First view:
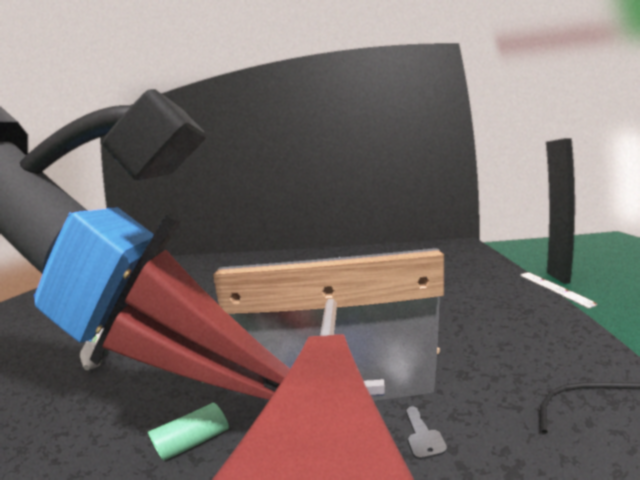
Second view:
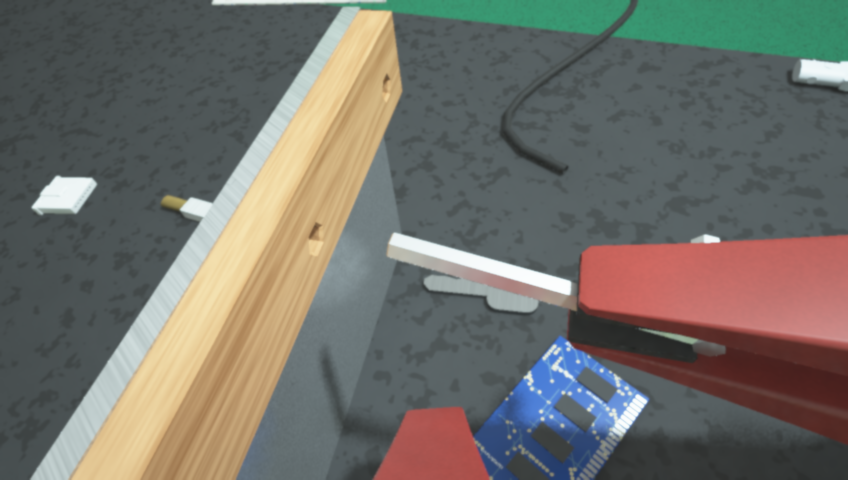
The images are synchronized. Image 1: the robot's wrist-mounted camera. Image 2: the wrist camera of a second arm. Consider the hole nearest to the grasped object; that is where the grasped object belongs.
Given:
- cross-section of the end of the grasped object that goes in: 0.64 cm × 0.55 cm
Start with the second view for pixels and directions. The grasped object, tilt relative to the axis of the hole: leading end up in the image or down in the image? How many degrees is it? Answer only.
up, 7.5°
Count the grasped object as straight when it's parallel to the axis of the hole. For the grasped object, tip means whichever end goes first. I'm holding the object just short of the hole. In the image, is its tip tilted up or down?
Up
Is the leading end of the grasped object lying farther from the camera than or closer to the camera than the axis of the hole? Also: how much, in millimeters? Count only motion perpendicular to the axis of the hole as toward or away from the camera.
farther, 1 mm
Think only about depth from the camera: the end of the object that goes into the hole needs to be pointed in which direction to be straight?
Away from the camera
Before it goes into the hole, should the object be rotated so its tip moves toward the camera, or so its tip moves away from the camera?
It should be rotated so its tip moves away from the camera.
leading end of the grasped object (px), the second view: [390, 245]
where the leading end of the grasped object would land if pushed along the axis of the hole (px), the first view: [331, 292]
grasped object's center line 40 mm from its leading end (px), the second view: [567, 294]
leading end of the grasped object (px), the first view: [331, 303]
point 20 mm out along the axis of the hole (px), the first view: [328, 304]
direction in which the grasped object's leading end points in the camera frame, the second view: [-0.95, -0.27, 0.16]
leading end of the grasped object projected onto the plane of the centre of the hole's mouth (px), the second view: [319, 234]
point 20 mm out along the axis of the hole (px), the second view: [399, 251]
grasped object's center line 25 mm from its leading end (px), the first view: [328, 327]
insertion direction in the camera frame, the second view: [-0.97, -0.13, 0.21]
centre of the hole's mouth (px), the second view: [316, 239]
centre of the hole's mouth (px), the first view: [328, 291]
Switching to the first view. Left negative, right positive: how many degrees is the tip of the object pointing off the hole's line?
3.5°
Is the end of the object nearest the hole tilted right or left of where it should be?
right
